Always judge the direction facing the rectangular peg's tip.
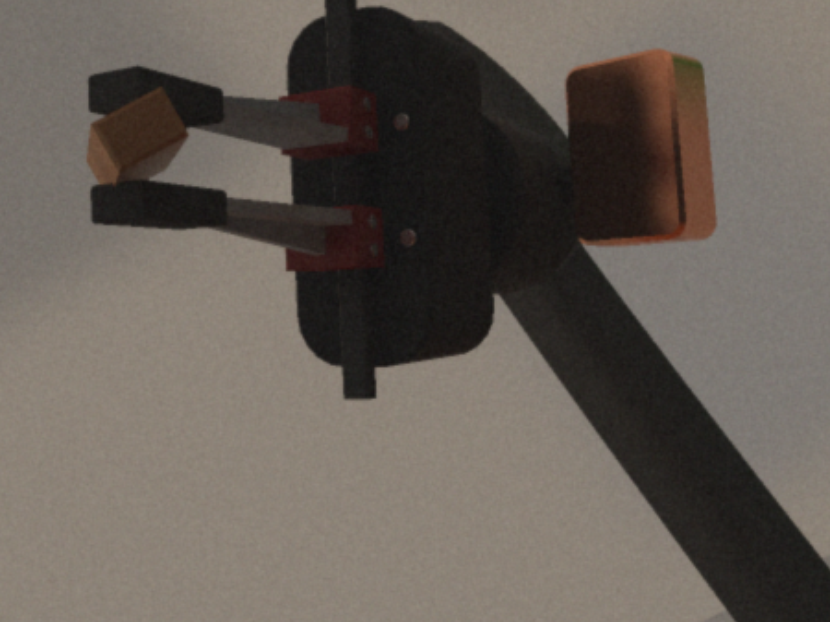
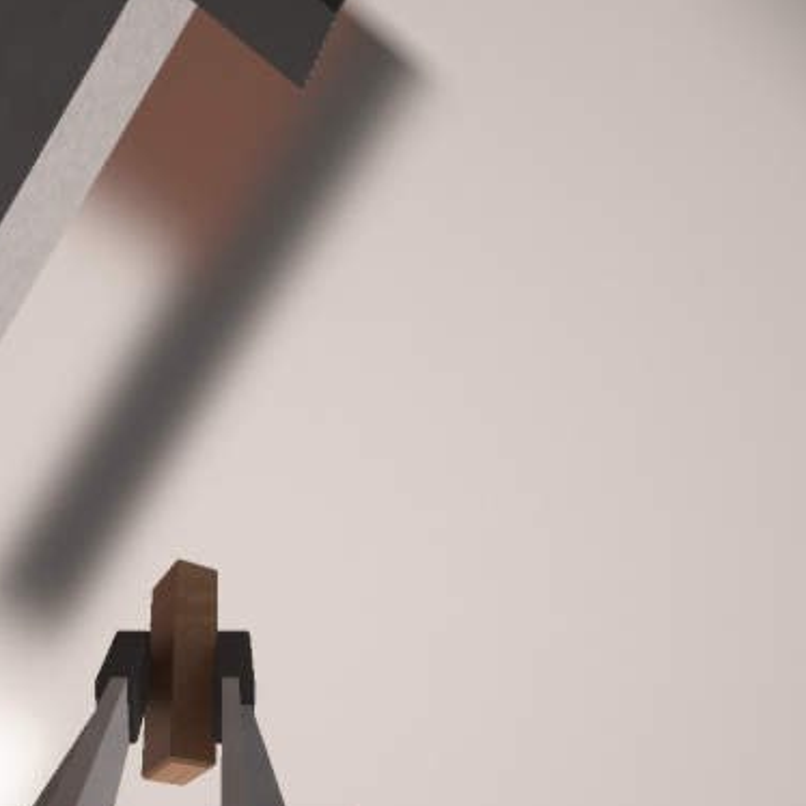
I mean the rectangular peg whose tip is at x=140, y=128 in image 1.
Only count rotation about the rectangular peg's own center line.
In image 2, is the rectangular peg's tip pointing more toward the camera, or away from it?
away
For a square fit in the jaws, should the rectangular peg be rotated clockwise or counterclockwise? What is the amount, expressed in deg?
clockwise, 27.9°
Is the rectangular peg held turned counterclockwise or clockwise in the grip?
counterclockwise
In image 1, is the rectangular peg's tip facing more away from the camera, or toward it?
toward
